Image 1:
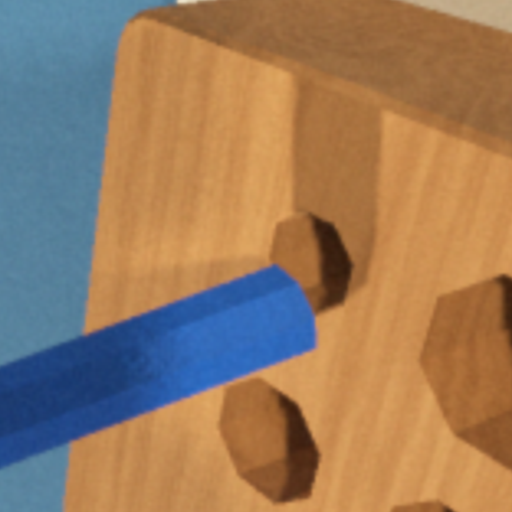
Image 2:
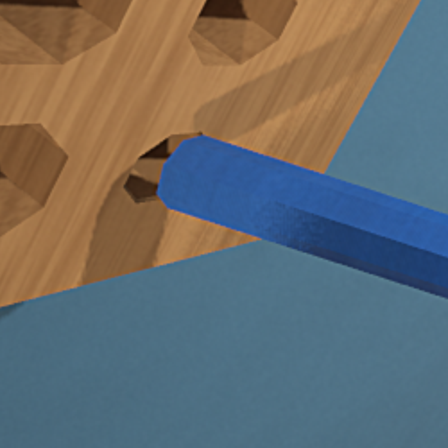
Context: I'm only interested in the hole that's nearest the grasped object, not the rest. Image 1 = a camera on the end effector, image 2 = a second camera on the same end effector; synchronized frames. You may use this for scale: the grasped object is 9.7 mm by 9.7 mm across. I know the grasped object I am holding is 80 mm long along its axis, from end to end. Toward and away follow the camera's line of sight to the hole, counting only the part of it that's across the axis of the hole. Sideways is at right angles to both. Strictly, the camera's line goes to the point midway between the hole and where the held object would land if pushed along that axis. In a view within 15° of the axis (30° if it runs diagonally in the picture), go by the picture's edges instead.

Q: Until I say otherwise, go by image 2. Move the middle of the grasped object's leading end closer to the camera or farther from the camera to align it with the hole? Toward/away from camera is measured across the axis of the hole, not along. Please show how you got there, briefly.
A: Image 2: tip at (186, 171), hole at (169, 167)
Image 1: tip at (288, 309), hole at (306, 262)
Let g be the gap along the axis, d the offset away from image 2's camera, and s the offset downward in image 2
s ≈ -0.9 mm
In image 2 it looks 1.7 mm out along the axis: 0.83 g + 0.56 d = 1.7
In image 1 it looks 4.2 mm across the axis (down is positive): -0.96 d - 0.27 s = 4.2
Solving: g = 4.8 mm, d = -4.1 mm
Answer: farther

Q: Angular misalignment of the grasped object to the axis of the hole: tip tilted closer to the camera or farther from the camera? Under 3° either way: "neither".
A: neither

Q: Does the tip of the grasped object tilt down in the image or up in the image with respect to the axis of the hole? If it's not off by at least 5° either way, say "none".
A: down
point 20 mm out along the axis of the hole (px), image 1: (163, 305)
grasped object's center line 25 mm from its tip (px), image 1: (72, 390)
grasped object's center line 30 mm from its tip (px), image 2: (399, 240)
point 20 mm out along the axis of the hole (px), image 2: (274, 251)
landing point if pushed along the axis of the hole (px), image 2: (160, 150)
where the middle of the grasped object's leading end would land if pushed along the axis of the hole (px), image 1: (321, 299)
